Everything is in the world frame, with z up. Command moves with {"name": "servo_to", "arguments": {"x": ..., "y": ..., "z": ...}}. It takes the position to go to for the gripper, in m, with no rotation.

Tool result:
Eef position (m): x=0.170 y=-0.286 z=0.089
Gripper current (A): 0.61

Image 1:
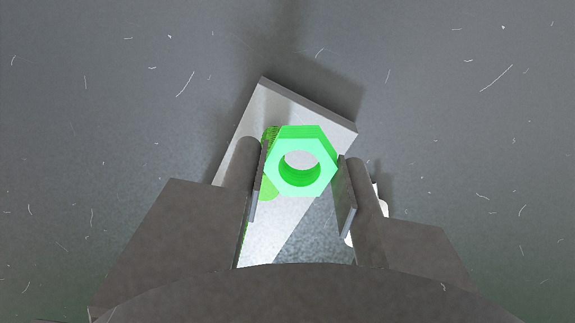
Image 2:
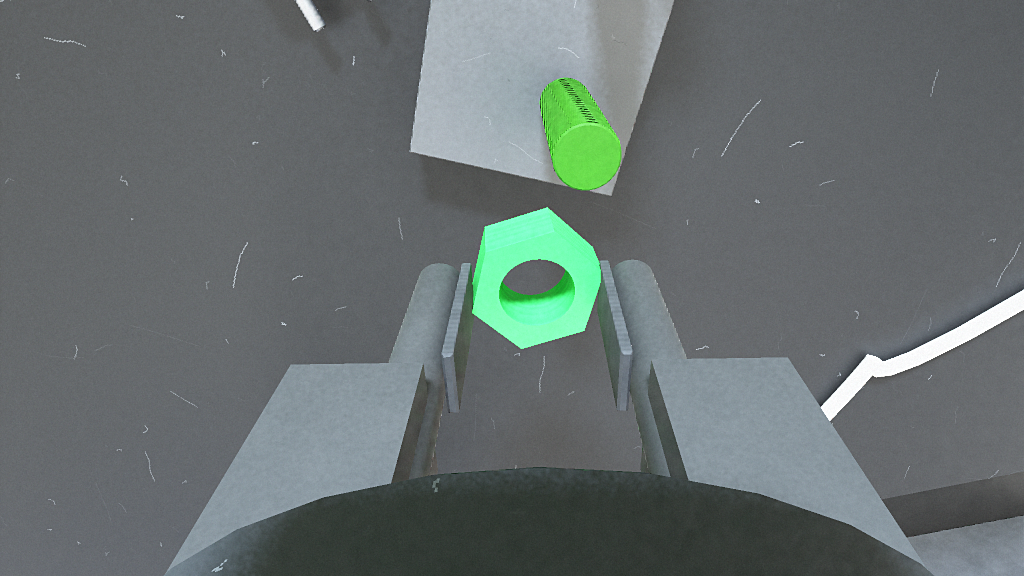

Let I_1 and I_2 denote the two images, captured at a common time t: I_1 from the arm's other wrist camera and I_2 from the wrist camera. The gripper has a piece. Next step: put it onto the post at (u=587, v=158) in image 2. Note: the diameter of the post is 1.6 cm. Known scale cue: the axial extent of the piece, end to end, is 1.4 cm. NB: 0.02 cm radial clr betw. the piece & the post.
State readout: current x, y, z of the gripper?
x=0.170 y=-0.286 z=0.089
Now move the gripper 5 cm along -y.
{"name": "servo_to", "arguments": {"x": 0.170, "y": -0.336, "z": 0.089}}
